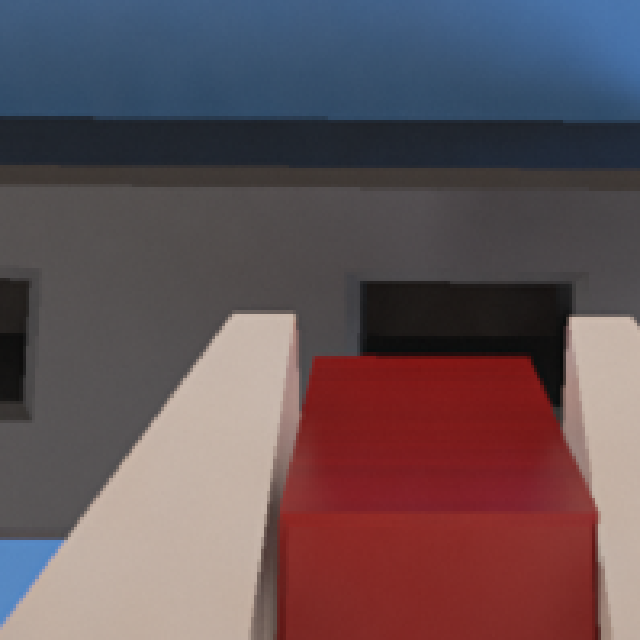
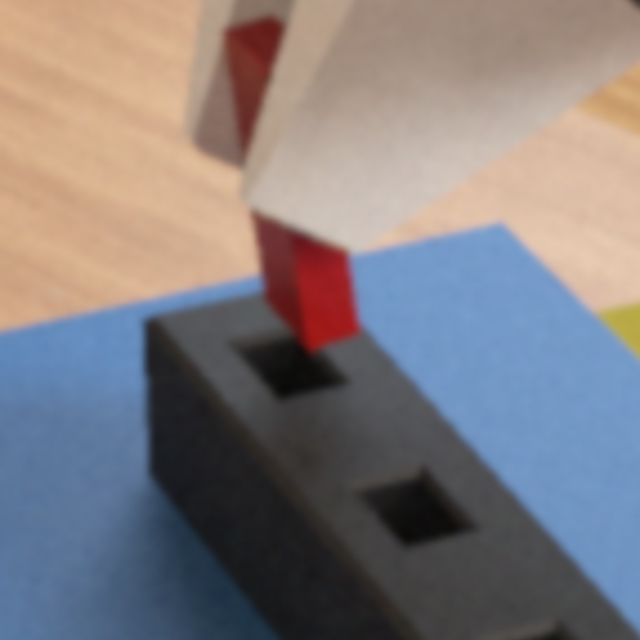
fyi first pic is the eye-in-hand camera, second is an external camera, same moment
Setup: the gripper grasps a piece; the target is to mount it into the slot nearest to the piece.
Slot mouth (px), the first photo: [467, 347]
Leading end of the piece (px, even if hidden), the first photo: [420, 413]
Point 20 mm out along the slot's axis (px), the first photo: [476, 442]
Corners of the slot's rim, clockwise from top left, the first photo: [359, 284], [575, 286], [577, 411], [357, 409]
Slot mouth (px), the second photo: [288, 362]
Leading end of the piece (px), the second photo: [313, 321]
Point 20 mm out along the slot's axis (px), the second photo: [283, 226]
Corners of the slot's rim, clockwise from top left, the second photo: [234, 342], [295, 328], [342, 382], [280, 396]
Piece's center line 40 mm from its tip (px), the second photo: [271, 48]
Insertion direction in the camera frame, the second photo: [-0.05, 0.91, 0.41]
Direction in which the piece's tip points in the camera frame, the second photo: [0.05, 0.90, 0.44]
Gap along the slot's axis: 7.2 mm
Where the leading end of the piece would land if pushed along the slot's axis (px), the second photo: [314, 370]
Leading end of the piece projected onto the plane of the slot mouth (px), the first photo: [420, 381]
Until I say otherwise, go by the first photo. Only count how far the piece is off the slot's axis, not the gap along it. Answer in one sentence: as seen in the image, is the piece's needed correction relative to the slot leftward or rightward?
Its needed correction is rightward.
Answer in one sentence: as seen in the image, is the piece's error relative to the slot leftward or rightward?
Its error is leftward.
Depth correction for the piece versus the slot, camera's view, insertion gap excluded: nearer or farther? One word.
nearer
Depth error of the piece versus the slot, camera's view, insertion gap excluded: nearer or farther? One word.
farther
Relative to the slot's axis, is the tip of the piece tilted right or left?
Left
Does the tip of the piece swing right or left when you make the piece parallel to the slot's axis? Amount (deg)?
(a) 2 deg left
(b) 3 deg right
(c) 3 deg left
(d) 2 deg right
d
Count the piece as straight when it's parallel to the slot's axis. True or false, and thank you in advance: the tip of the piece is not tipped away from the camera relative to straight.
False
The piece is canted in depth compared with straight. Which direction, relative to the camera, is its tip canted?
Away from the camera
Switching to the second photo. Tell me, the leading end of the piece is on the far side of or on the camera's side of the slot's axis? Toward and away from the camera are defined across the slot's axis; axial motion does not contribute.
Camera's side
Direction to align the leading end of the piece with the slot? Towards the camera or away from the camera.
Away
